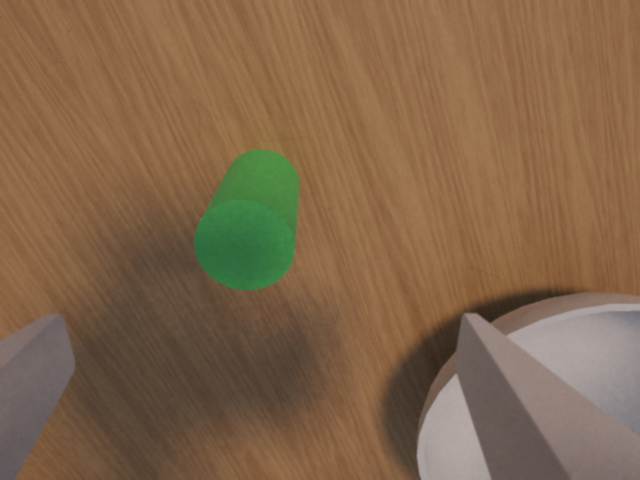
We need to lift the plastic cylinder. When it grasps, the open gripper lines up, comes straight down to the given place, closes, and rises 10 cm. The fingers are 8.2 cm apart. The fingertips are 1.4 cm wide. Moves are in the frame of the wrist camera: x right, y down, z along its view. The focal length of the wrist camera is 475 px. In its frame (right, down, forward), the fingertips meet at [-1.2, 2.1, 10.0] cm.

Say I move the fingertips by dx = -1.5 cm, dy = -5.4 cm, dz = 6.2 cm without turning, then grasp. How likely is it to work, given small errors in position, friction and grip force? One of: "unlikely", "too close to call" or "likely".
unlikely

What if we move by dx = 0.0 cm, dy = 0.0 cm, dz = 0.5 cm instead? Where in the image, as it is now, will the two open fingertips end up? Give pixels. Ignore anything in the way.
[81, 335] and [451, 334]

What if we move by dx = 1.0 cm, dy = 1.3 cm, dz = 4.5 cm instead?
[178, 350] and [446, 349]

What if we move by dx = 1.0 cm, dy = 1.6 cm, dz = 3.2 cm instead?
[166, 374] and [460, 373]

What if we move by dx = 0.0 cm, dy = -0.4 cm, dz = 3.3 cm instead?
[131, 301] and [424, 300]

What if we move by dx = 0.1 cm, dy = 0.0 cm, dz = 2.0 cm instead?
[115, 323] and [440, 323]
